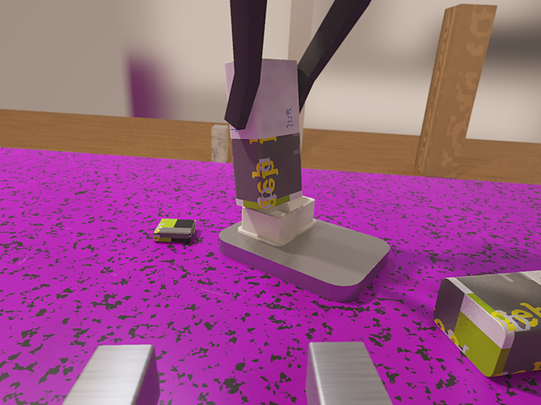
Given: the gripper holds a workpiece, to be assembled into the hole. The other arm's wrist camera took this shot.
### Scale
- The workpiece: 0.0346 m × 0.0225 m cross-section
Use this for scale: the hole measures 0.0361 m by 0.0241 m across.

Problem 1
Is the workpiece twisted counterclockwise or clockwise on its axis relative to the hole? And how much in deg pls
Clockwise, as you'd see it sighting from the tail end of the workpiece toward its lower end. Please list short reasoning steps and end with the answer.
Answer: Across its lower end, its midline runs from (255, 197) to (285, 202)
Matched to the hole, that would run from (254, 198) to (287, 202)
So it's rolled about 7° clockwise
Answer: clockwise, 7°
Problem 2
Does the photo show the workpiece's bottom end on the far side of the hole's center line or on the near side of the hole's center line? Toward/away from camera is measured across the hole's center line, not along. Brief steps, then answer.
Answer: Lower end at (270, 200), hole at (279, 202)
Gap along the axis ≈ 4.3 mm
Pushed straight in, it lands at (269, 207)
Its miss has a component of 5.3 px to the near side
Scale that way ≈ 0.64 px/mm
Offset = 5.3 / 0.64 = 8.3 mm
Answer: near side
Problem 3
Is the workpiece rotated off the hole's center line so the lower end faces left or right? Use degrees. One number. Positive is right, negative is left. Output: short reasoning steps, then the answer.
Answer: Lower end at (270, 200)
50 mm back along its center line: (264, 107)
If it were straight, that would be at (275, 108)
The difference has a component of 11.3 px left
At about 1.94 px/mm, that's 11.3 / 1.94 = 5.8 mm
Its tail end leans asin(5.8 / 50) = 7° that way, so its lower end points right
Answer: 7
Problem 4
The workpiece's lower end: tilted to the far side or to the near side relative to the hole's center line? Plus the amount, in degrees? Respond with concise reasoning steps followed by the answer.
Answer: If it were straight, the workpiece would be seen about 69° from end-on
It's seen about 75° from end-on
Its tail end leans 75 - 69 = 6° to the far side, so its lower end points to the near side
Answer: near side, 6°
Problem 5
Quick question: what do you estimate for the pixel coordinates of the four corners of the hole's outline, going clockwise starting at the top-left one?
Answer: (244, 205), (279, 190), (313, 199), (279, 217)
